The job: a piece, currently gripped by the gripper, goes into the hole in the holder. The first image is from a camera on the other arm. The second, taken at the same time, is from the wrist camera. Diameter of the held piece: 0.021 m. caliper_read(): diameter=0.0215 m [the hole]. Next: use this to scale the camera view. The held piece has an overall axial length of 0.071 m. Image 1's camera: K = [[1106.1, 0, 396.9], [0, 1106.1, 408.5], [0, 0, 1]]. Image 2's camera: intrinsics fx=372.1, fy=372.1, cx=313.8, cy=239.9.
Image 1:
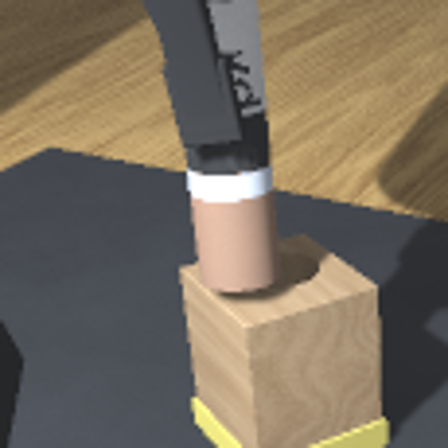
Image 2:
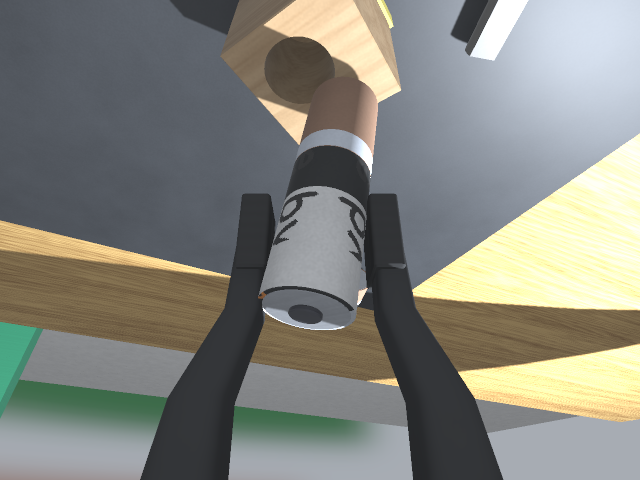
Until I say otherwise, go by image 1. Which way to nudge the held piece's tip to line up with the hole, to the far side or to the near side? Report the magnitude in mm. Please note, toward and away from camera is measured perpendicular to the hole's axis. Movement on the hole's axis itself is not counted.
Far side, 12.6 mm
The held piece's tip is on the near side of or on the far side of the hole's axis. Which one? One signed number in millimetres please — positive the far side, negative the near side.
-12.6
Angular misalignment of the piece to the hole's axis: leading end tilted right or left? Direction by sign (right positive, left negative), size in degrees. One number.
0
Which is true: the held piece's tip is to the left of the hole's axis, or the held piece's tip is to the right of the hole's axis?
Left
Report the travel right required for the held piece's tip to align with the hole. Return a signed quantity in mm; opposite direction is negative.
10.7
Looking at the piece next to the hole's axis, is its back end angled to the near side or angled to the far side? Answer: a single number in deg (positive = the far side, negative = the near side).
8
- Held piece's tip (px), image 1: (241, 278)
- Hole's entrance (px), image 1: (280, 269)
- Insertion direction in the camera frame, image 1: [0.01, 0.83, 0.56]
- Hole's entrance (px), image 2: (299, 72)
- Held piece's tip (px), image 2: (344, 106)
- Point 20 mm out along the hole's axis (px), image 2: (295, 112)
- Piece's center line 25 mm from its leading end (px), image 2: (334, 162)
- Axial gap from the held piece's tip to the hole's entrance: 4.4 mm
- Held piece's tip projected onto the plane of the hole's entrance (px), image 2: (344, 98)
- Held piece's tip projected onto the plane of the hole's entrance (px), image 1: (242, 293)
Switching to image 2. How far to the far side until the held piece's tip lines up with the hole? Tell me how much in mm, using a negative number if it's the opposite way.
-8.4
